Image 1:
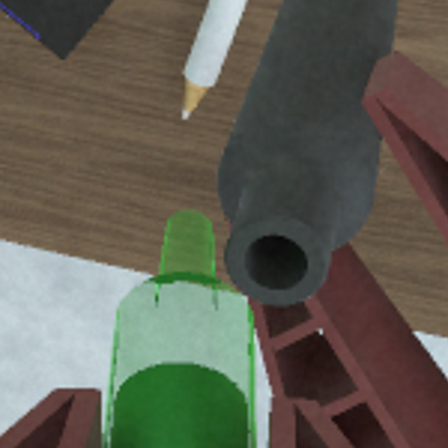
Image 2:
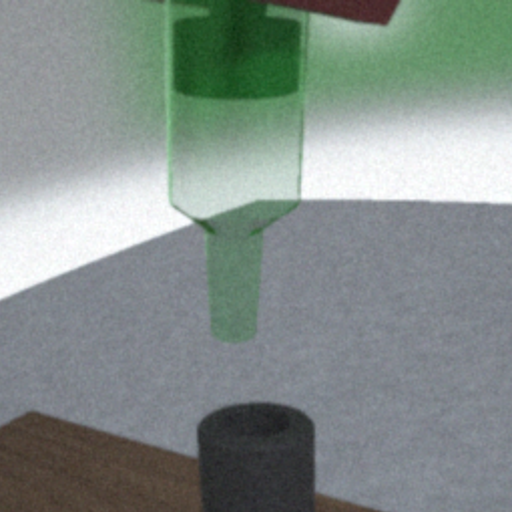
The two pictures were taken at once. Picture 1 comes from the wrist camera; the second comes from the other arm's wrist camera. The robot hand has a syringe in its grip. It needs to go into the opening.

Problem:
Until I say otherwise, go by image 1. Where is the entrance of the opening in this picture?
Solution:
(275, 262)
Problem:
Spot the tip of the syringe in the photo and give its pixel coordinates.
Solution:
(189, 228)
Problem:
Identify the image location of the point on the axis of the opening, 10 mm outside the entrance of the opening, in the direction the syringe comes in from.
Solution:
(262, 313)
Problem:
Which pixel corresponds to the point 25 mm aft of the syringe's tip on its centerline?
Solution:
(181, 405)
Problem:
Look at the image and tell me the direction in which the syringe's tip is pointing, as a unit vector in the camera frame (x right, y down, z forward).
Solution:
[-0.01, -0.53, 0.85]
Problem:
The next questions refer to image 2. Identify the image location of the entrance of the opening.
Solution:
(255, 422)
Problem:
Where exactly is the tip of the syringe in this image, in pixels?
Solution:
(233, 332)
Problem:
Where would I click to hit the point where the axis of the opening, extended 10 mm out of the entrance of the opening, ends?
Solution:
(252, 320)
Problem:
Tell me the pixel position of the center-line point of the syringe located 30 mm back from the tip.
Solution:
(237, 40)
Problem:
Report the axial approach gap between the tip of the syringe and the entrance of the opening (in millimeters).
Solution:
5.8 mm
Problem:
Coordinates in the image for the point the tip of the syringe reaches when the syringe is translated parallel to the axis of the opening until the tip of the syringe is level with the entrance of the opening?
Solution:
(235, 385)
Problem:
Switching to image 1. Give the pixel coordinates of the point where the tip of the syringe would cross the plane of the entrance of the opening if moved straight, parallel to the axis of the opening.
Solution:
(200, 201)
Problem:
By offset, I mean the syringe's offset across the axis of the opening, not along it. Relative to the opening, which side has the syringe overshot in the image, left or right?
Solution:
Left
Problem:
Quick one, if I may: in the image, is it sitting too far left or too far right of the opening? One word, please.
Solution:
left
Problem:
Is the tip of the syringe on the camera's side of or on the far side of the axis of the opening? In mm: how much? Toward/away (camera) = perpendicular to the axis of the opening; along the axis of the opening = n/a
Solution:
Camera's side, 4.3 mm
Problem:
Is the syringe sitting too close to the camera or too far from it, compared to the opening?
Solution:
Too close
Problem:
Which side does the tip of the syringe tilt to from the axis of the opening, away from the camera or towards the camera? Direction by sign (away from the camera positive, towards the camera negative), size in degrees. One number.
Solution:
-5
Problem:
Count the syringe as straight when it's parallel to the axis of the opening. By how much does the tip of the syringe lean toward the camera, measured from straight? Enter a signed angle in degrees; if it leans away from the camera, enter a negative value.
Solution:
5°
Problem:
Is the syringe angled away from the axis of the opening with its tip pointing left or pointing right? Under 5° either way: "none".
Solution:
Left
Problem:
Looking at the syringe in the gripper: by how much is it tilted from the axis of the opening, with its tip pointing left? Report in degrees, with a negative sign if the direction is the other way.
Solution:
11
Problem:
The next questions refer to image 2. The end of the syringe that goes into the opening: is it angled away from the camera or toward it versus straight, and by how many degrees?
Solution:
Away from the camera, 12°
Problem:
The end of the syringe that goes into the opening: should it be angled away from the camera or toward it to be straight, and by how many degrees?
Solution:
Toward the camera, 12°
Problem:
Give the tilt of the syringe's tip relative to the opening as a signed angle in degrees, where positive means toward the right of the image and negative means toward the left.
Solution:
-2°
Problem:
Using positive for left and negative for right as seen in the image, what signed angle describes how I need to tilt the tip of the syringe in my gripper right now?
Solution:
-2°
